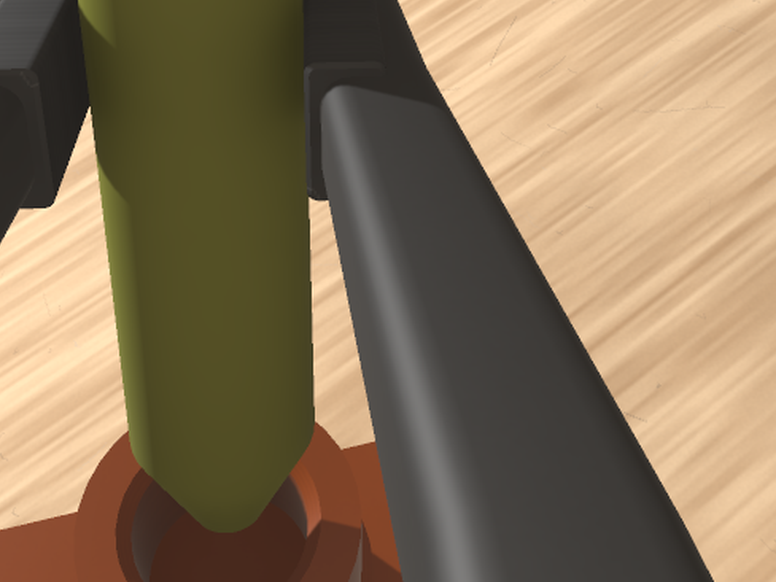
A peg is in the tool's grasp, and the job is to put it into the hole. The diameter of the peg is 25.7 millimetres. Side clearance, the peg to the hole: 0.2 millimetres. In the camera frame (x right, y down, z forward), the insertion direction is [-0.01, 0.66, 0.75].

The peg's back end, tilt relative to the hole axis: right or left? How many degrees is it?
6° right
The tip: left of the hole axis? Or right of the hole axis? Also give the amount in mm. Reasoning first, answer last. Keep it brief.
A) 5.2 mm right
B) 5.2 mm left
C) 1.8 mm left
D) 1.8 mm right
Tip at [228, 507], hole at [218, 521]
Gap along the axis ≈ 3.4 mm
Pushed straight in, it lands at [230, 516]
Its miss has a component of 12.8 px right
Scale that way ≈ 6.92 px/mm
Offset = 12.8 / 6.92 = 1.8 mm
Answer: D
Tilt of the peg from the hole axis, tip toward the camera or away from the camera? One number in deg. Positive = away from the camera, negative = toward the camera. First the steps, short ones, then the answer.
Tip at [228, 507]
50 mm back along its center line: [208, 214]
If it were straight, that would be at [191, 330]
The difference has a component of 125.3 px away from the camera
At about 6.92 px/mm, that's 125.3 / 6.92 = 18.1 mm
Its back end leans asin(18.1 / 50) = 21° that way, so its tip points toward the camera
Answer: -21
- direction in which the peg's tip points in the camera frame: [-0.01, 0.90, 0.44]
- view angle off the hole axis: 23°
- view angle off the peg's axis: 45°
